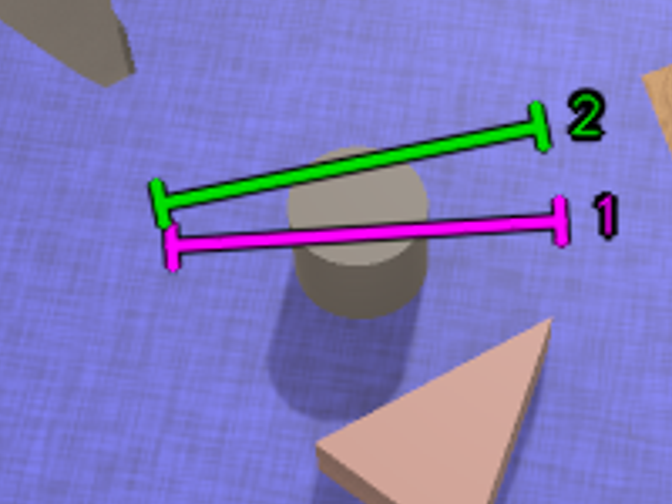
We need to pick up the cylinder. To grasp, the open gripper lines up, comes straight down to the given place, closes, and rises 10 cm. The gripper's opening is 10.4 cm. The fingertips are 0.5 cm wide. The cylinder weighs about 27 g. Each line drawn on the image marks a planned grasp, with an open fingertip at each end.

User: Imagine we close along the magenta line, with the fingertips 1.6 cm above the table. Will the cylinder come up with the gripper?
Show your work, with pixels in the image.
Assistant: Open fingertips: (171, 245) and (560, 221)
Way in: clear.
The fingers overlap it by 1.2 cm from their tips.
Width at the pads: 3.6 cm
Once gripped, the pads press on it head-on.
Weight: about 27 g
Center of mass: (359, 234), 0.1 cm horizontally from the middle of where it's gripped
The pads can hold that.
Answer: Yes
